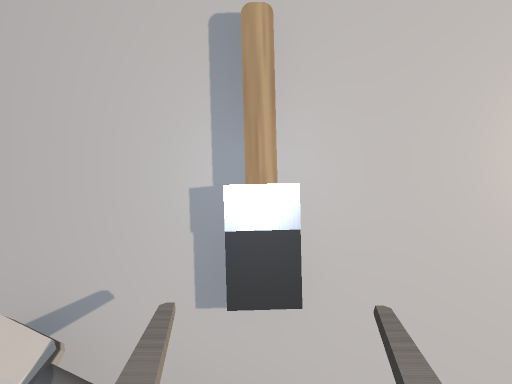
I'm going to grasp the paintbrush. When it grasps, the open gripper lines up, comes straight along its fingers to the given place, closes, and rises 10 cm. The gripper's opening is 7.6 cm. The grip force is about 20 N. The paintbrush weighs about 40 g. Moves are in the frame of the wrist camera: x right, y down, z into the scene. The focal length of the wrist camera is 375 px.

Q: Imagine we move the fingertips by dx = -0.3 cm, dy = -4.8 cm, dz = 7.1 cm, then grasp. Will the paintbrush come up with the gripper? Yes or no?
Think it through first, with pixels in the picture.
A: Open fingertips: (196, 183) and (329, 186)
Their height above the table: 0.7 cm
Way in: clear.
The fingers overlap it by 0.8 cm from their tips.
Width at the pads: 4.2 cm
Once gripped, the pads press on it head-on.
Weight: about 40 g
Center of mass: (261, 185)
The pads can hold that.
Answer: Yes
